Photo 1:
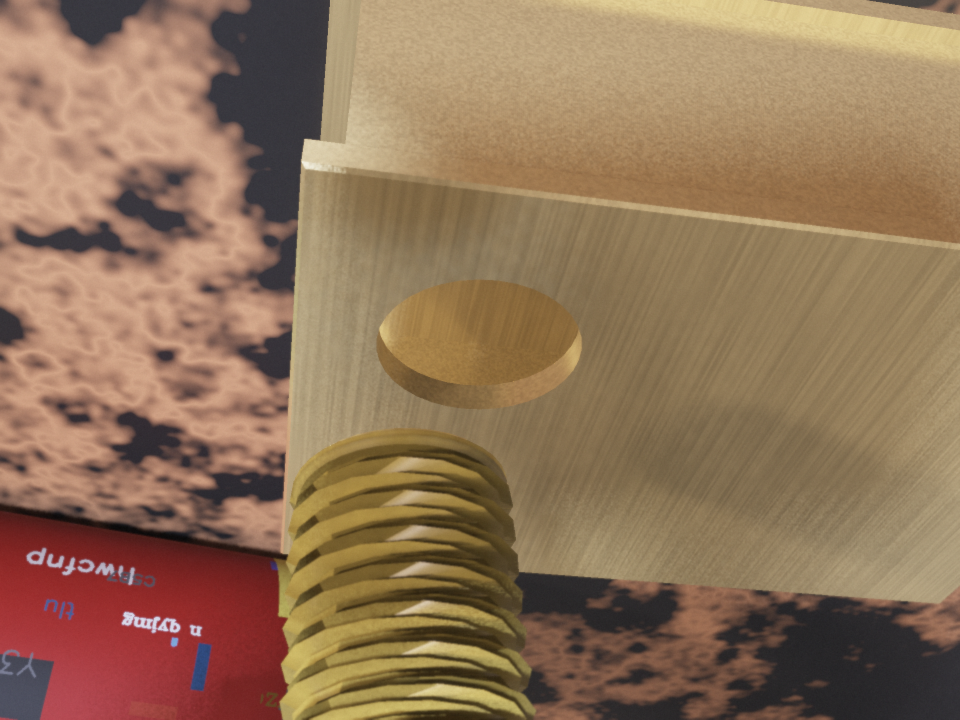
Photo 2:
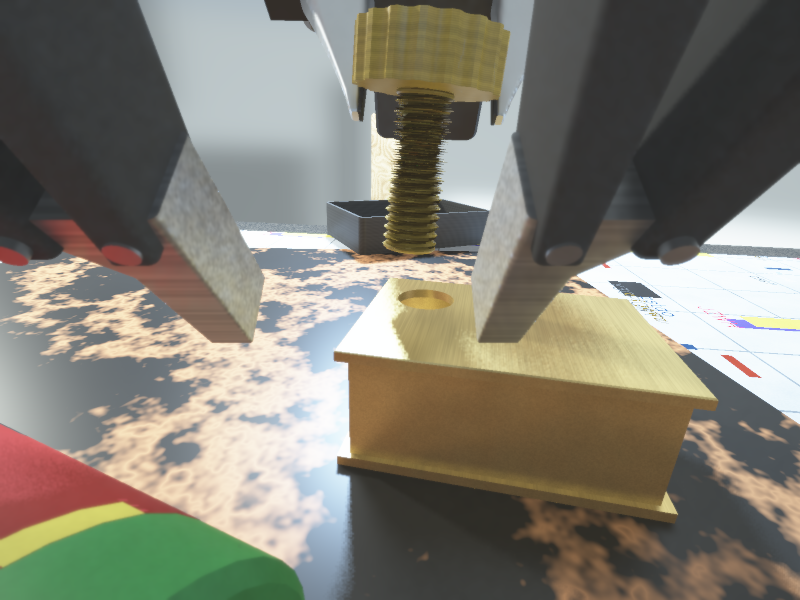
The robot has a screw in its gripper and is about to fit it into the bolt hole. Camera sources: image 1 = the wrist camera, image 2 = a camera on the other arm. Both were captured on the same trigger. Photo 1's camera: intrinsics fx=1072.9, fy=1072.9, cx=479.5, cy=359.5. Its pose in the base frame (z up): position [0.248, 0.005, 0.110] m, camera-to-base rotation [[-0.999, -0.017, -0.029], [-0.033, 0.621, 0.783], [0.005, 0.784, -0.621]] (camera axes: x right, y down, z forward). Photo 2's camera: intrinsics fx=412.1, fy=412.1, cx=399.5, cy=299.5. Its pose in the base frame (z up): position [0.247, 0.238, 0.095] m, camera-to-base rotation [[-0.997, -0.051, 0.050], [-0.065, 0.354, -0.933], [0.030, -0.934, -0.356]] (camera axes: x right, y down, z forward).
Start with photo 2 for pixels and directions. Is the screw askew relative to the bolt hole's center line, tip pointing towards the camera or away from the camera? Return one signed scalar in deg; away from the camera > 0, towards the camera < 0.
0
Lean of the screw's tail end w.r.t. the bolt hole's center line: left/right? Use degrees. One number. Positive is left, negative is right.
-4
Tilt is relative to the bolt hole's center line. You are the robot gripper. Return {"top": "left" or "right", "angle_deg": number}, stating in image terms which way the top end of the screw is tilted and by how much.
{"top": "right", "angle_deg": 4}
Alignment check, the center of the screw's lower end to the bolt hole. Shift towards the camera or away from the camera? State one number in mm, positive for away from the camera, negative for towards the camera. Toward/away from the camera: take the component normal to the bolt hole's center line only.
-3
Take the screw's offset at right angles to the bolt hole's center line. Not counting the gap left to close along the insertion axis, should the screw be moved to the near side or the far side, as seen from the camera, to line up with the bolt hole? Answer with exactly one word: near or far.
near
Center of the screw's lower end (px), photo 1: [400, 485]
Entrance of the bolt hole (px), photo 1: [479, 349]
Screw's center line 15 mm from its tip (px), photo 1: [405, 642]
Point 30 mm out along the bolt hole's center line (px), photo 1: [480, 619]
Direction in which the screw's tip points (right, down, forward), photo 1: [-0.07, -0.78, 0.62]
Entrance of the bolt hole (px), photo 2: [425, 298]
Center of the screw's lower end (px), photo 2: [408, 247]
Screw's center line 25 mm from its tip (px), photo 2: [416, 178]
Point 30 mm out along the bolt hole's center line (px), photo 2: [430, 219]
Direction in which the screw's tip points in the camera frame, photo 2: [-0.10, 0.93, 0.35]
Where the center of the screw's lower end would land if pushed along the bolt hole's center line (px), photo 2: [407, 294]
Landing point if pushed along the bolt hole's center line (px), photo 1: [408, 328]
